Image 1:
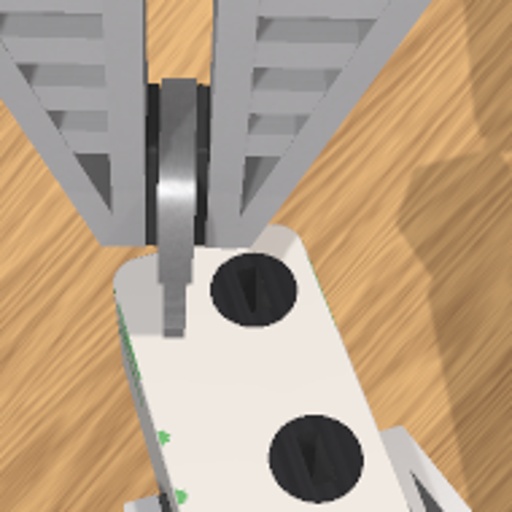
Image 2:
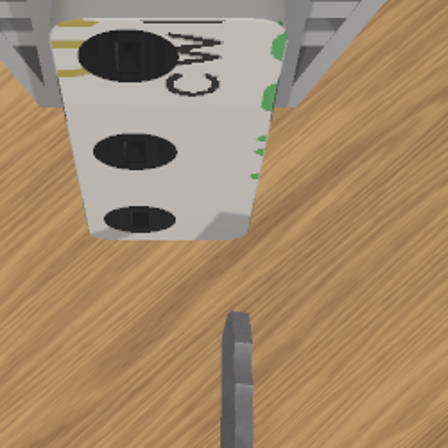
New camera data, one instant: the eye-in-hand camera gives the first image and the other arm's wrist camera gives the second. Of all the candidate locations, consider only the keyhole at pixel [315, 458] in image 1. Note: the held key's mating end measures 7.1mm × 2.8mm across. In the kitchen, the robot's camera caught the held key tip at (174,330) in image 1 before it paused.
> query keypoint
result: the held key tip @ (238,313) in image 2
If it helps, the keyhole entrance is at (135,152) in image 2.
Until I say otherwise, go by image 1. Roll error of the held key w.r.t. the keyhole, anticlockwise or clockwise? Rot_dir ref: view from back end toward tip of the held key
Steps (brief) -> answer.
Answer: Across its tip, its midline runs from (163,330) to (184,330)
Matched to the keyhole, that would run from (163,333) to (184,328)
So it's rolled about 17° clockwise
=> clockwise

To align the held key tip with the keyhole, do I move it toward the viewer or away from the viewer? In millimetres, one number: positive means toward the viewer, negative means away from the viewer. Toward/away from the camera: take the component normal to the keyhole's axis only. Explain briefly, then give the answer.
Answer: Image 1: tip at (174,330), keyhole at (315,458)
Image 2: tip at (238,313), keyhole at (135,152)
Let g be the gap along the axis, d the offset away from image 1's camera, and s the offset to the right in image 1
s ≈ -19.2 mm
In image 1 it looks 13.4 mm out along the axis: 0.42 g + 0.9 d + 0.11 s = 13.4
In image 2 it looks 24.6 mm out along the axis: 0.9 g + 0.41 d - 0.12 s = 24.6
Solving: g = 21.5 mm, d = 7.2 mm
=> +7.2

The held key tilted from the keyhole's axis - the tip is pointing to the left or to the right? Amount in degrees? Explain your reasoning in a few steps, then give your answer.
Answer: Tip at (174,330)
30 mm back along its center line: (176,194)
If it were straight, that would be at (165,196)
The difference has a component of 11.1 px to the right
At about 8.93 px/mm, that's 11.1 / 8.93 = 1.2 mm
Its back end leans asin(1.2 / 30) = 2° that way, so its tip points to the left
=> left, 2°
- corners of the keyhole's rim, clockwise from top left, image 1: (295,437), (318,430), (336,479), (313,486)
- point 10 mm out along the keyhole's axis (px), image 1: (319,425)
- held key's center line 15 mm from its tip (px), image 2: (237,416)
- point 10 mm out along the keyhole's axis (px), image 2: (133,213)
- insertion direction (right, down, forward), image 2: [0.00, -0.85, 0.53]
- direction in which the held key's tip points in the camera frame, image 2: [0.04, -0.85, 0.53]
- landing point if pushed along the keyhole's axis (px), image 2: (233,185)
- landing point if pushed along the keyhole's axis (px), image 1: (178,406)
